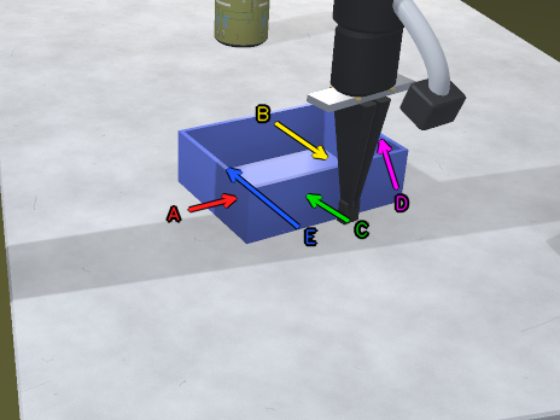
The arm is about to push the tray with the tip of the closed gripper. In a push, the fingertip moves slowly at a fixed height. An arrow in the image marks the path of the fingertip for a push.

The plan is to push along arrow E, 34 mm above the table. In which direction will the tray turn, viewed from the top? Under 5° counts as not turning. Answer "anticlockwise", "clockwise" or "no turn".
clockwise
